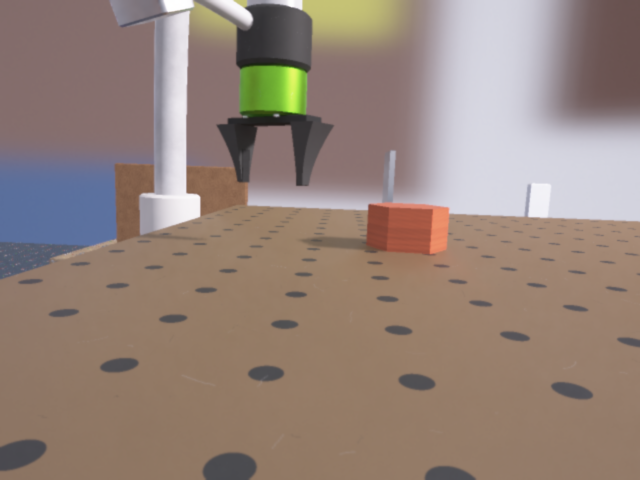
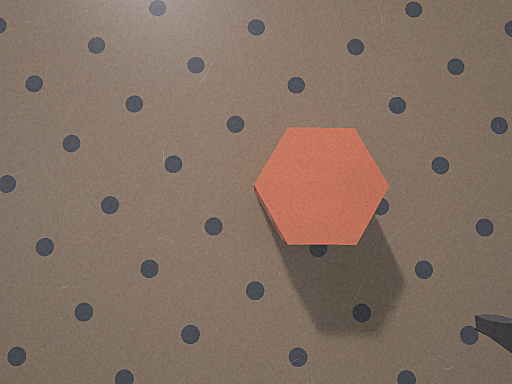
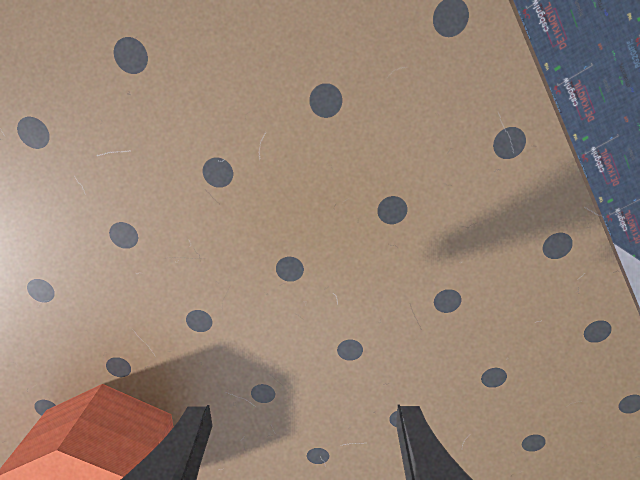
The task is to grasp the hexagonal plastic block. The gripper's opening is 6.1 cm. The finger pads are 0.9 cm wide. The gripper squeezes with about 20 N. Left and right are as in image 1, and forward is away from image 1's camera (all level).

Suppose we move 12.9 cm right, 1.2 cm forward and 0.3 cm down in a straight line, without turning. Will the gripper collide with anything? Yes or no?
No
